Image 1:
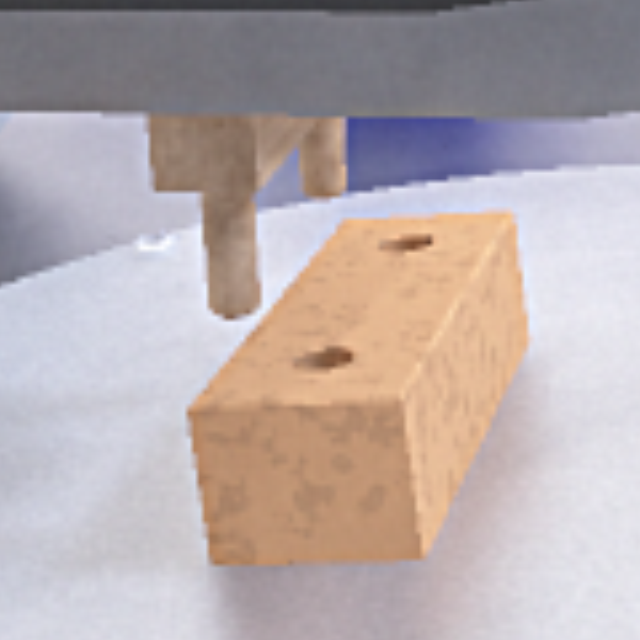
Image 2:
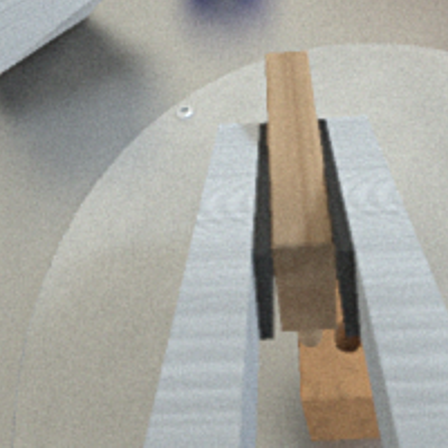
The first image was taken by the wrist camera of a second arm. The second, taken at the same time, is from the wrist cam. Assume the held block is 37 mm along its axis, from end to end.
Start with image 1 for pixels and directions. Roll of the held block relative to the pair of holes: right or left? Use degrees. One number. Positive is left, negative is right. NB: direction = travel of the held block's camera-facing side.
-1

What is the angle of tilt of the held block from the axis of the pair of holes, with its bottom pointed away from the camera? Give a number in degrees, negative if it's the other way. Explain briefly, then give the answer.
If it were straight, the held block would be seen about 73° from end-on
It's seen about 70° from end-on
Its rear end leans 73 - 70 = 3° toward the camera, so its bottom points away from the camera
=> 3

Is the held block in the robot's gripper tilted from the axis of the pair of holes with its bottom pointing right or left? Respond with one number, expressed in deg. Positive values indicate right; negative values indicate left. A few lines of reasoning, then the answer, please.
Bottom at (283, 248)
10 mm back along its center line: (276, 150)
If it were straight, that would be at (268, 150)
The difference has a component of 7.8 px right
At about 10.44 px/mm, that's 7.8 / 10.44 = 0.7 mm
Its rear end leans asin(0.7 / 10) = 4° that way, so its bottom points left
=> -4
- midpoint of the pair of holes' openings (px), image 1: (367, 296)
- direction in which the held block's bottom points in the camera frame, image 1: [0.03, 0.97, 0.23]
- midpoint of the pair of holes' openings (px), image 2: (337, 255)
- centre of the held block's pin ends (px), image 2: (302, 250)
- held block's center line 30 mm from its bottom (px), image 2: (294, 154)
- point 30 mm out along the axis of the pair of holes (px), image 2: (320, 161)
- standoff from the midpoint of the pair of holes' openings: 6.1 mm
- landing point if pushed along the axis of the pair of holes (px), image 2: (306, 268)
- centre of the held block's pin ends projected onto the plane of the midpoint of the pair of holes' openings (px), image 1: (291, 308)

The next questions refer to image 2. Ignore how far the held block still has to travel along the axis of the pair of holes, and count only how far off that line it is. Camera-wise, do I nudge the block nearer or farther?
farther

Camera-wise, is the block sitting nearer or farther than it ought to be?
nearer
